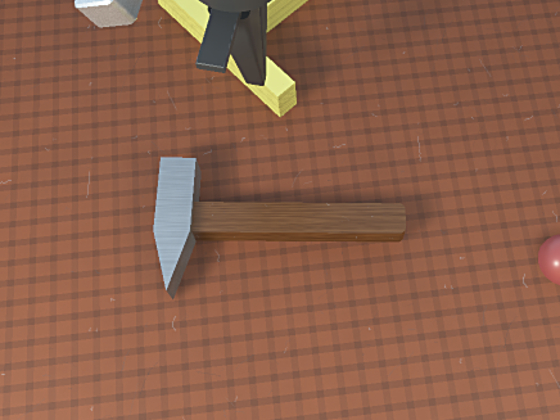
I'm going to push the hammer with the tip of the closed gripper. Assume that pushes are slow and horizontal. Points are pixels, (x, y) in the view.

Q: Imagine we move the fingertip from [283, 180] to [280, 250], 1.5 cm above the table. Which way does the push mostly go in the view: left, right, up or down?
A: down

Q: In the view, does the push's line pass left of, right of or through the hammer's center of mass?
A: Right of it

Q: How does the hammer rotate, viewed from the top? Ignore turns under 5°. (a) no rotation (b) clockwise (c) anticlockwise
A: b
